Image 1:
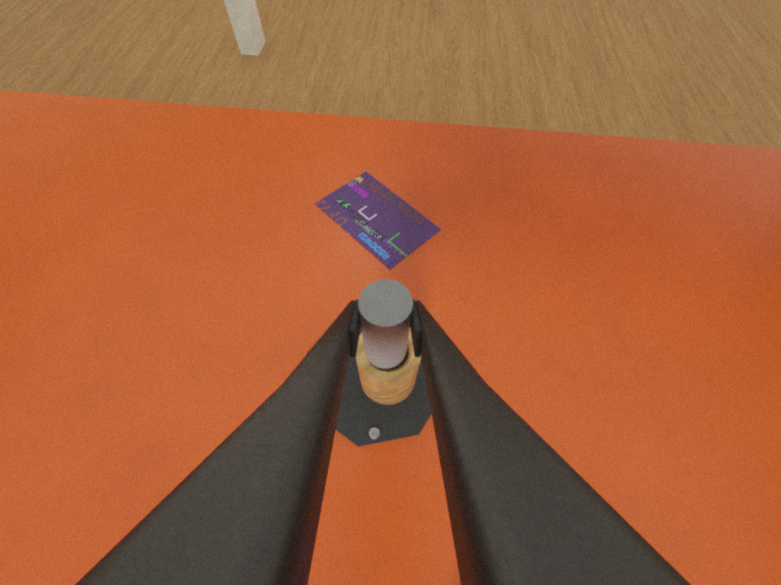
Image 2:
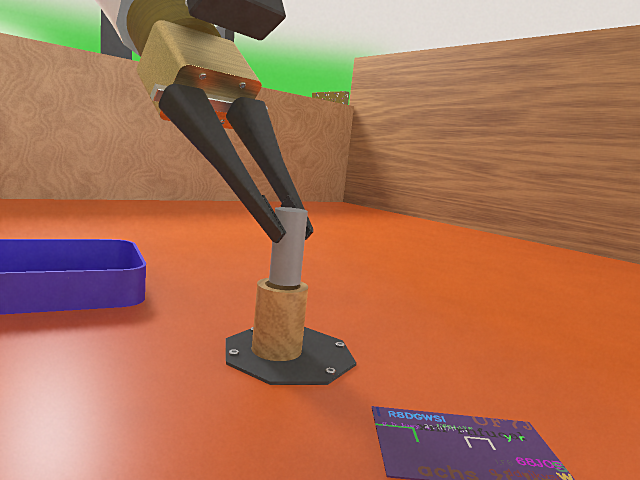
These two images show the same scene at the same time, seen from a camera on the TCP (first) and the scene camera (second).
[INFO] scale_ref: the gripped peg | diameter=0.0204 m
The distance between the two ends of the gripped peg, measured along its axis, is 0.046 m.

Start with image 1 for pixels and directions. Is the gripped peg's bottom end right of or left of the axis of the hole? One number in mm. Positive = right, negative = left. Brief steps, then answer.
Leading end at [385, 348], hole at [388, 349]
Gap along the axis ≈ 2.0 mm
Pushed straight in, it lands at [385, 350]
Its miss has a component of 3.2 px left
Scale that way ≈ 2.04 px/mm
Offset = 3.2 / 2.04 = 1.6 mm
=> -1.6
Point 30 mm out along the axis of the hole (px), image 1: [389, 322]
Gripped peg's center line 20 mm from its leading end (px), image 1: [385, 331]
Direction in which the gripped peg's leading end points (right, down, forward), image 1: [-0.03, 0.48, 0.87]
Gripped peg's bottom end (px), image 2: [284, 281]
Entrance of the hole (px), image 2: [282, 284]
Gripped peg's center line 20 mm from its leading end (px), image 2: [287, 250]
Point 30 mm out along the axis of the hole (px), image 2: [287, 238]
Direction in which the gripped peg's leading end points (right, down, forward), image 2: [-0.10, 0.98, 0.19]
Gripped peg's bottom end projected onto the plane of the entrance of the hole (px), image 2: [284, 284]
